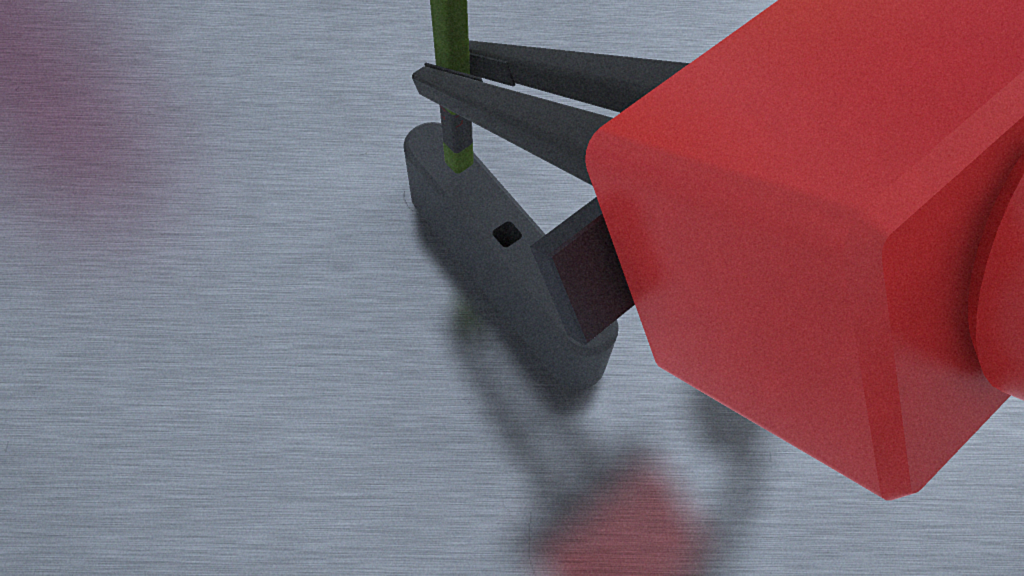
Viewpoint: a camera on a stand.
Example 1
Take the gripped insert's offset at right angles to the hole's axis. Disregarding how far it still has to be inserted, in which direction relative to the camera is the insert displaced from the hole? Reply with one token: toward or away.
away
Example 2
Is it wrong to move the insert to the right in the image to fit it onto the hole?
No
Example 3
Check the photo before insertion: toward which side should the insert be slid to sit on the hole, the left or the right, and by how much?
The right, 16.0 mm
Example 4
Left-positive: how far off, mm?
16.0 mm
